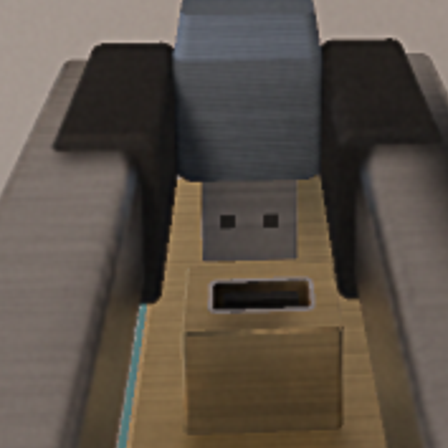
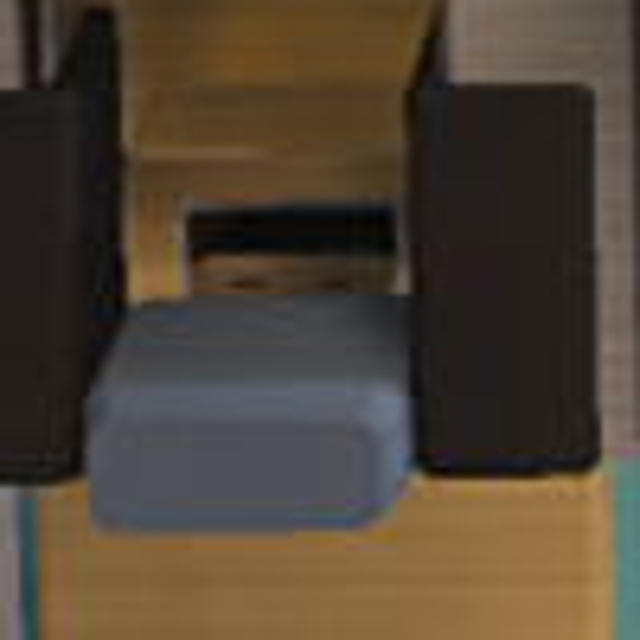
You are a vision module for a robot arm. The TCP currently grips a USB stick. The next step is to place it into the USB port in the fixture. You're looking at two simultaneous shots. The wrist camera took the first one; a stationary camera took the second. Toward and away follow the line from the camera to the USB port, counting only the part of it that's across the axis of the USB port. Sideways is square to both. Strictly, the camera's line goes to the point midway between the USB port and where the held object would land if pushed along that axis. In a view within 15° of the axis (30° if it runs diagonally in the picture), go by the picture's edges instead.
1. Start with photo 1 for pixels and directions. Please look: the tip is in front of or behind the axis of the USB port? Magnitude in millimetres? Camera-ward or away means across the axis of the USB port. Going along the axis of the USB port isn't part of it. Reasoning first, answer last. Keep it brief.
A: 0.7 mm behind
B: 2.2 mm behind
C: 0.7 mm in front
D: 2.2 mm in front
Photo 1: tip at (249, 250), USB port at (261, 295)
Photo 2: tip at (305, 290), USB port at (291, 248)
Let g be the gap along the axis, d the offset away from photo 1's camera, and s the offset to the right in photo 1
s ≈ -1.5 mm
In photo 1 it looks 5.1 mm out along the axis: 0.78 g + 0.62 d = 5.1
In photo 2 it looks 2.0 mm out along the axis: 0.32 g + 0.88 d + 0.34 s = 2.0
Solving: g = 6.0 mm, d = 0.7 mm
=> A

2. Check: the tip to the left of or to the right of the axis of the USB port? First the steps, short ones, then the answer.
Tip at (249, 250), USB port at (261, 295)
Gap along the axis ≈ 5.9 mm
Pushed straight in, it lands at (249, 291)
Its miss has a component of 11.5 px to the left
Scale that way ≈ 7.71 px/mm
Offset = 11.5 / 7.71 = 1.5 mm
=> Left

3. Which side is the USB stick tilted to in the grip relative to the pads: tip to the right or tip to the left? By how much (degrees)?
0°

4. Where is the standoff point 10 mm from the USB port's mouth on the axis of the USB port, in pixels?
(261, 225)

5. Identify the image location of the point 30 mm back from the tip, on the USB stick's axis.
(247, 30)

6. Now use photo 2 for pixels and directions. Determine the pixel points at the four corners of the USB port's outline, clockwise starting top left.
(185, 210), (395, 206), (397, 287), (188, 291)

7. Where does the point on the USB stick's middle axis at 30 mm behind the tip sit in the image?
(242, 456)

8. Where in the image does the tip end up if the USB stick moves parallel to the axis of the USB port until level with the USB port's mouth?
(316, 260)
